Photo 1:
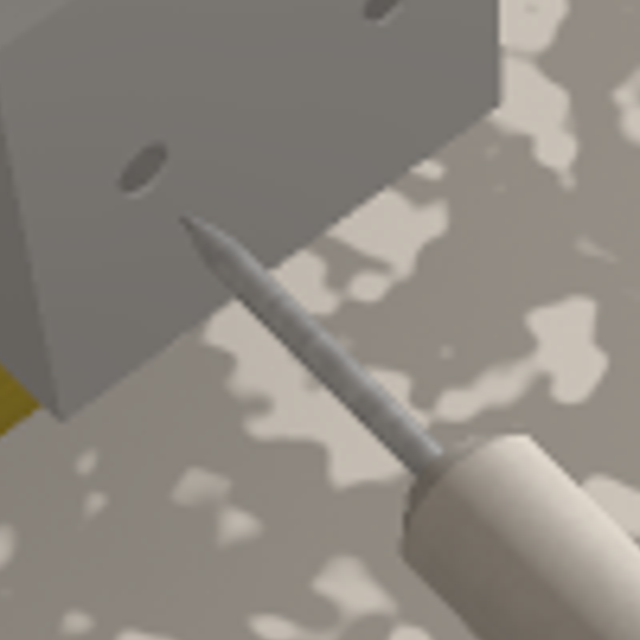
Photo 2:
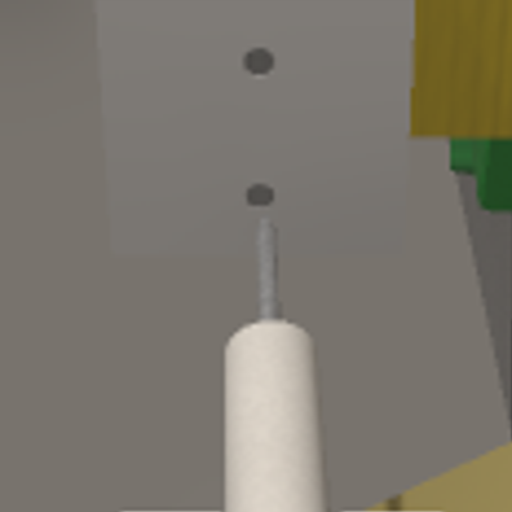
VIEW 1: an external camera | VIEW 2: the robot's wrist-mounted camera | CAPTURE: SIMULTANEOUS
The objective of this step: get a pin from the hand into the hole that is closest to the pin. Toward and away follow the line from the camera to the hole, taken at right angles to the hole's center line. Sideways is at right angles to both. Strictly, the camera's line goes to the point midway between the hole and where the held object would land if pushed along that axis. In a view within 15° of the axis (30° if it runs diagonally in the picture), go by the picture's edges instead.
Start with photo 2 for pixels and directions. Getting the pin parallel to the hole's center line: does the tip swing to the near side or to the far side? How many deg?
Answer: 1.5° to the far side

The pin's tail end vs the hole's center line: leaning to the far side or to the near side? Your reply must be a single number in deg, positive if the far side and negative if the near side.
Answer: 1.5

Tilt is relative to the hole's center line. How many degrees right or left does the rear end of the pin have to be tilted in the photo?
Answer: 1.9° left.

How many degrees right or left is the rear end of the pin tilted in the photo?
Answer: 1.9° right.

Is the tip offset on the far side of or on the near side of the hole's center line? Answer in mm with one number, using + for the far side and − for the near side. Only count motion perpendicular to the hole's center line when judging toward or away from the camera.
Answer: 0.2
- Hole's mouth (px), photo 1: x=145, y=170
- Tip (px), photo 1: x=181, y=214
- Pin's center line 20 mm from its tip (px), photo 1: x=420, y=454
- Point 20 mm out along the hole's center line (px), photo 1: x=389, y=396
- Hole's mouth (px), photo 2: x=260, y=197
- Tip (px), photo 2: x=265, y=214
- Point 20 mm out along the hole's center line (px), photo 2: x=257, y=306
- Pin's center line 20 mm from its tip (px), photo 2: x=270, y=331
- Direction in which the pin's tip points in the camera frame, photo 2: [-0.03, -0.51, 0.86]
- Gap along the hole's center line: 3.2 mm
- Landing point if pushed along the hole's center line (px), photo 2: x=265, y=198
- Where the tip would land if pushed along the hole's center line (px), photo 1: x=144, y=179
